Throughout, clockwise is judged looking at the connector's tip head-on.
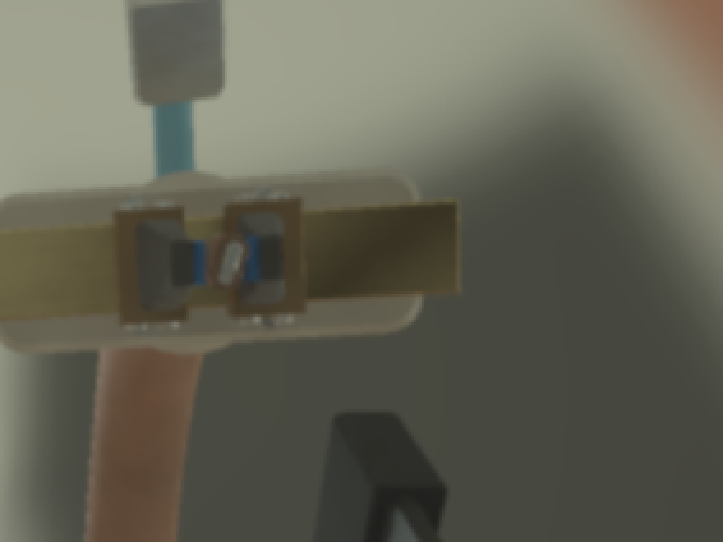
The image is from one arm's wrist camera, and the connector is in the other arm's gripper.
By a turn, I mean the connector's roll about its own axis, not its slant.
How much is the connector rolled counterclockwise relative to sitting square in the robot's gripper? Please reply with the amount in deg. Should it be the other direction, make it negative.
-18
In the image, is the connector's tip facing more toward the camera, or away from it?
toward
